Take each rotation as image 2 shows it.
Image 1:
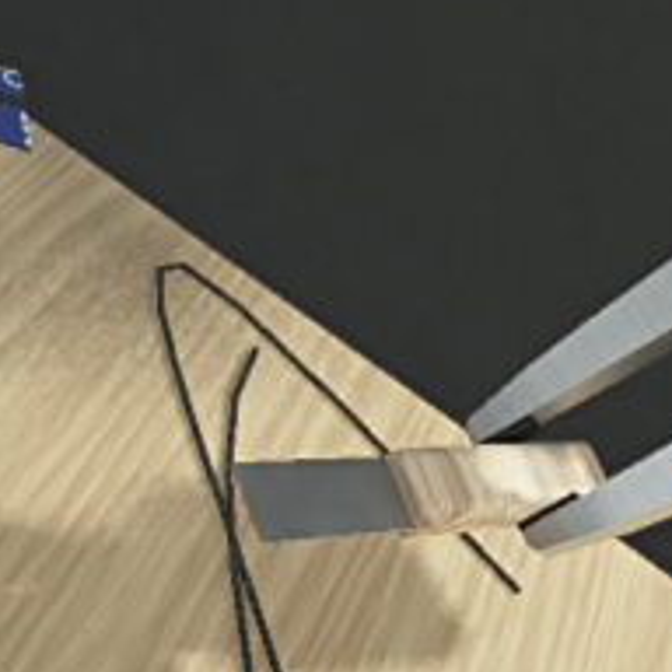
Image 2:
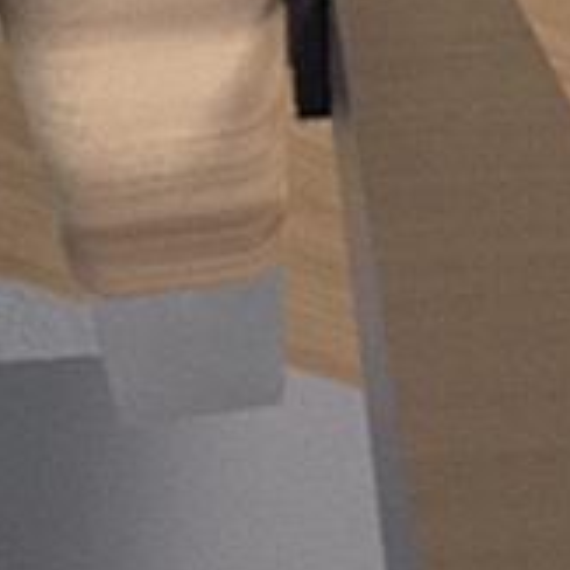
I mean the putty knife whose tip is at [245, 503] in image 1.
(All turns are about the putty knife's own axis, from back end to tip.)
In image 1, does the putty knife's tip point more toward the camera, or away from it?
Toward
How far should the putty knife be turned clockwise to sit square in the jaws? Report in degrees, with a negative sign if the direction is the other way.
5
